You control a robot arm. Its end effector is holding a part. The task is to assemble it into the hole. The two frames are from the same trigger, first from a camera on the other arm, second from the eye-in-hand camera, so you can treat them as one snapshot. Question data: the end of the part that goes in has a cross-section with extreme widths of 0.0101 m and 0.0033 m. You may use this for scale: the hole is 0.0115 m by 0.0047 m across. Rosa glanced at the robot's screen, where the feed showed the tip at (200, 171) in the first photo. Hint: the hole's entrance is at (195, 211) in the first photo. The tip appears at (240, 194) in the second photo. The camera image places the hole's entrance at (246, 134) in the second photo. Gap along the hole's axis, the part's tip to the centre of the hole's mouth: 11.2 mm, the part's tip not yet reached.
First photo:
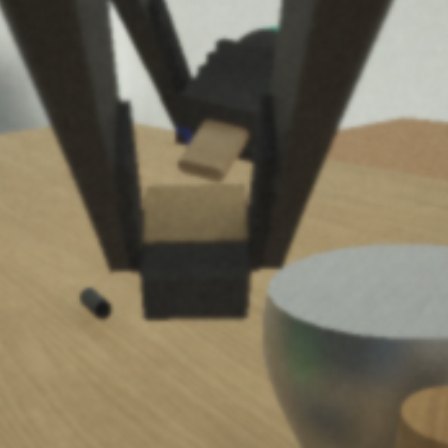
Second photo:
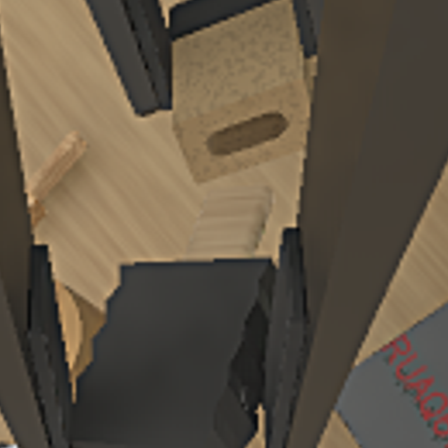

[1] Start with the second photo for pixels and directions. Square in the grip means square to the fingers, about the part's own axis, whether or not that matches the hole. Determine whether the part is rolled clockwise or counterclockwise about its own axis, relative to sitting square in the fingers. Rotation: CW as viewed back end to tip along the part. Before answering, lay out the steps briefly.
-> Across its tip, its midline runs from (209, 197) to (273, 192)
Square in the fingers, that would run from (207, 187) to (274, 202)
So it's rolled about 24° counterclockwise
=> Counterclockwise
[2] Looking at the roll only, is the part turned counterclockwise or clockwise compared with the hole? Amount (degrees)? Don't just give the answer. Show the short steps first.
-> Across its tip, its midline runs from (209, 197) to (273, 192)
Matched to the hole, that would run from (208, 195) to (273, 194)
So it's rolled about 4° counterclockwise
=> Counterclockwise, 4°
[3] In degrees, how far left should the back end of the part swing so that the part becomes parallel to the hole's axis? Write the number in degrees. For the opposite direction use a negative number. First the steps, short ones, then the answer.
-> Tip at (240, 194)
30 mm back along its center line: (171, 389)
If it were straight, that would be at (252, 381)
The difference has a component of 81.8 px left
At about 7.92 px/mm, that's 81.8 / 7.92 = 10.3 mm
Its back end leans asin(10.3 / 30) = 20° that way, so its tip points right
=> -20
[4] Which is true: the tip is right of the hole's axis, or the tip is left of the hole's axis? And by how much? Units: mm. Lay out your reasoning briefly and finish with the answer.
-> Tip at (240, 194), hole at (246, 134)
Gap along the axis ≈ 11.2 mm
Pushed straight in, it lands at (237, 131)
Its miss has a component of 9.0 px left
Scale that way ≈ 7.34 px/mm
Offset = 9.0 / 7.34 = 1.2 mm
=> Left, 1.2 mm
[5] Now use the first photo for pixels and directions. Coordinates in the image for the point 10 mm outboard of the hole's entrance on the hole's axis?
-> (195, 179)
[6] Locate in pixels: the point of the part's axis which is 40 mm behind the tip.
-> (262, 72)
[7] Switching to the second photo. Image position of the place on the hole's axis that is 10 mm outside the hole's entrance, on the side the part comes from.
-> (249, 190)
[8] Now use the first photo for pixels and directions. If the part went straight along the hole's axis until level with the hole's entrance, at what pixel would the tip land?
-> (200, 206)
